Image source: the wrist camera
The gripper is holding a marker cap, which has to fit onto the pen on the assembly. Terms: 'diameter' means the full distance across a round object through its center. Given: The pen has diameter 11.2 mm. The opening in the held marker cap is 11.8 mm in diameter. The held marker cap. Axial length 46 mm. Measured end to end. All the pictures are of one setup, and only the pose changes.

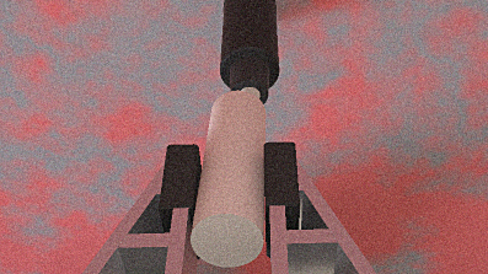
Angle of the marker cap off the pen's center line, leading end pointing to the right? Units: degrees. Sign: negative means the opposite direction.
+2

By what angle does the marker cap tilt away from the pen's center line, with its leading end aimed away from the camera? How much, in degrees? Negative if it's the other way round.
+9

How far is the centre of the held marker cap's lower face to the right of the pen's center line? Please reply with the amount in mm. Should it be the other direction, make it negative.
-2.8

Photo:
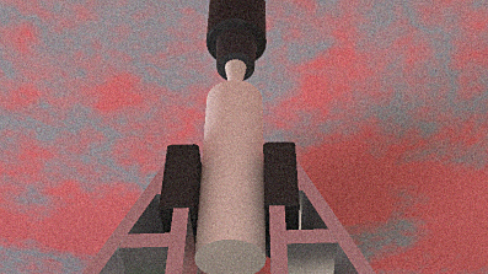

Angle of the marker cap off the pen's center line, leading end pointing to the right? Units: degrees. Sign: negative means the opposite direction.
0

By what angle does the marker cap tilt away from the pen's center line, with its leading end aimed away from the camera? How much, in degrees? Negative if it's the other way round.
0

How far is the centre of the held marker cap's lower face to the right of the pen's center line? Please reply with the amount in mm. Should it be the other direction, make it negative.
0.0

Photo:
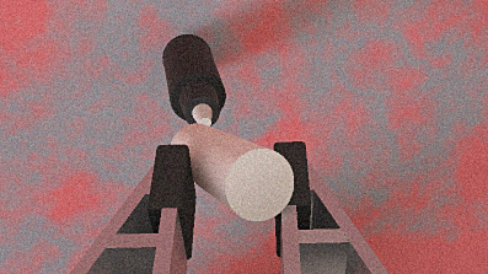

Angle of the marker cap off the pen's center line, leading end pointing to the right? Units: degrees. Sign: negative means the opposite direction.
-14

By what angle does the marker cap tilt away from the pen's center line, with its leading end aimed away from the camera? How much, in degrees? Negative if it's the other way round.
+17

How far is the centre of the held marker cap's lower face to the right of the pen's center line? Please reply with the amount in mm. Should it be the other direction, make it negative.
-4.0

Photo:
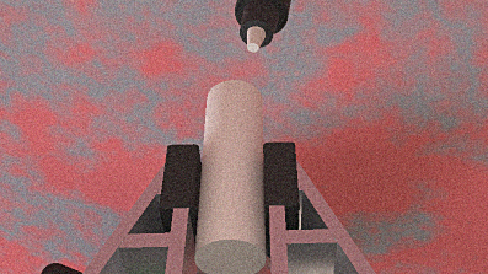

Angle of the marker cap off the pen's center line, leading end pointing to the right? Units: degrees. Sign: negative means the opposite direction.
-9

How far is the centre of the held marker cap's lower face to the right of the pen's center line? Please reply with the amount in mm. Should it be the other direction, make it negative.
-1.3

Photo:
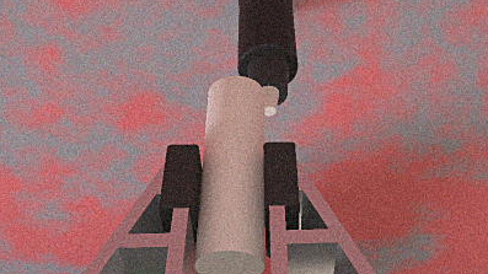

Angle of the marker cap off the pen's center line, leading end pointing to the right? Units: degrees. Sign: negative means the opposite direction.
+1

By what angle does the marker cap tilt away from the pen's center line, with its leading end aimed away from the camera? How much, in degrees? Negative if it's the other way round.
-6

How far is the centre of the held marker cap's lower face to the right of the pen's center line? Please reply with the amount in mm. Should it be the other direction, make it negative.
-8.2

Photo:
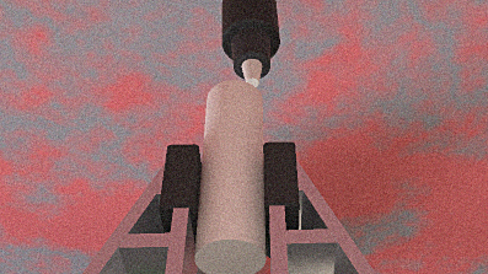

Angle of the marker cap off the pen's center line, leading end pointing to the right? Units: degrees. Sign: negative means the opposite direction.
+1

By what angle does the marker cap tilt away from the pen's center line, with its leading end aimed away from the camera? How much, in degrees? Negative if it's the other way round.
+1

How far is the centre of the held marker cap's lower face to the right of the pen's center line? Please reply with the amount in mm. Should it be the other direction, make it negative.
-4.7

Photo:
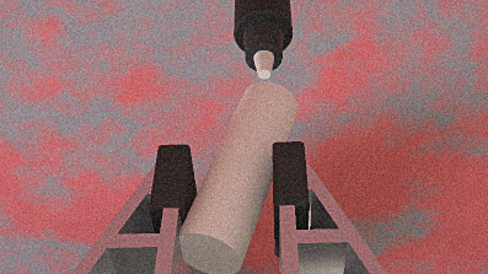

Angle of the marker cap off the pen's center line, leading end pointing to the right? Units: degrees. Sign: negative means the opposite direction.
+17

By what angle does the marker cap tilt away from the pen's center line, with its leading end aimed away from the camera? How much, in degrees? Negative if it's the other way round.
+1

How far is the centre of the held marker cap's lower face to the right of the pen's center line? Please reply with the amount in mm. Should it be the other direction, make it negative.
+1.4
